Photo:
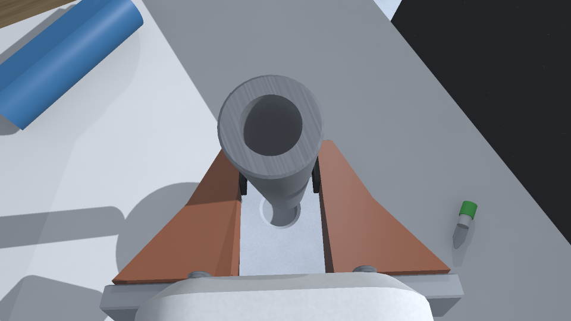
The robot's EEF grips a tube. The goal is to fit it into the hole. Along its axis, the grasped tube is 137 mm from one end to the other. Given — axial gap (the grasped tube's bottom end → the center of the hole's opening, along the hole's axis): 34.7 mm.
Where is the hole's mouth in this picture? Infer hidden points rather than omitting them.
[280, 208]
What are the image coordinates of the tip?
[284, 190]
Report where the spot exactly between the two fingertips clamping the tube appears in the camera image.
[278, 146]
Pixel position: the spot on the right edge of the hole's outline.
[297, 208]
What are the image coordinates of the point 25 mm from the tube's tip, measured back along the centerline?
[283, 185]
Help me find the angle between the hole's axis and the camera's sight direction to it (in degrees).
13.3
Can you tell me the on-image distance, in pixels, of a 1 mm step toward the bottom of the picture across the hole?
1.5
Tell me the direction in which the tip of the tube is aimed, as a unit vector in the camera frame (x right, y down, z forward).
[0.02, 0.16, 0.99]
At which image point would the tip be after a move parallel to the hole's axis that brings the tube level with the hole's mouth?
[278, 204]
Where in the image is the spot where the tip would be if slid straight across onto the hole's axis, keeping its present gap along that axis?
[286, 194]
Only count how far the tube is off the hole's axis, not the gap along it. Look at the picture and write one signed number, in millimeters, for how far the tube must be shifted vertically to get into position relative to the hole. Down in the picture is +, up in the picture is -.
+3 mm
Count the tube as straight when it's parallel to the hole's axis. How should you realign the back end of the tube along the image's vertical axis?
Tilt it up
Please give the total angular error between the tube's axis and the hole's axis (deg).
11.9
